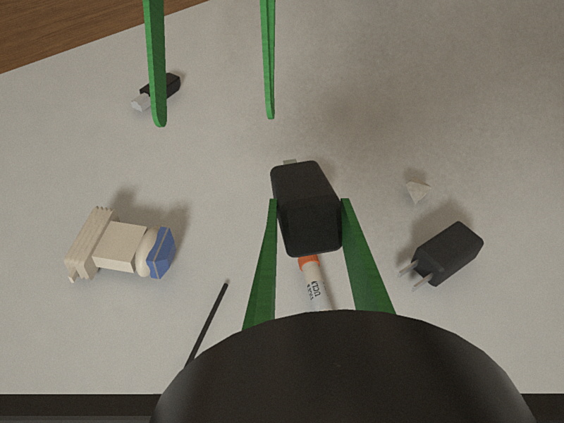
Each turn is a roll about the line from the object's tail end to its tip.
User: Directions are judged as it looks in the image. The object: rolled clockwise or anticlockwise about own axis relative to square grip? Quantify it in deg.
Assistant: anticlockwise, 7°
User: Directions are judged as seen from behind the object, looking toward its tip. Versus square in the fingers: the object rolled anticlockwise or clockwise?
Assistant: anticlockwise
